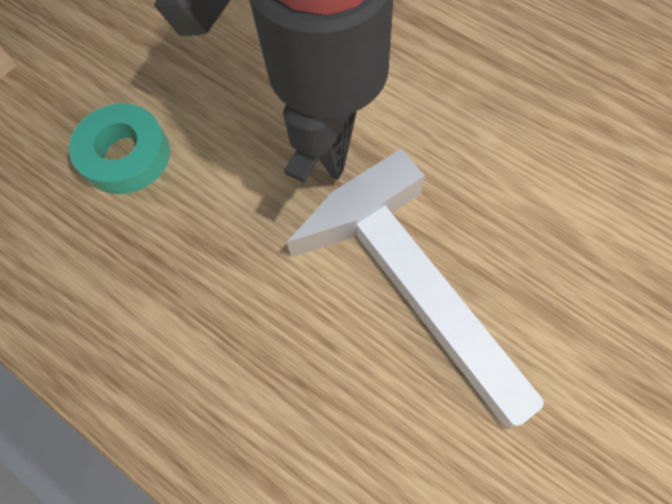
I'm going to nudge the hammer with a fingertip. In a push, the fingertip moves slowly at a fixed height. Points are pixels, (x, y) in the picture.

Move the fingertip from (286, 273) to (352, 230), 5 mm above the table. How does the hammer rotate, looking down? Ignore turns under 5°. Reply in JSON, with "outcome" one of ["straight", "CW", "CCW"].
{"outcome": "CW"}
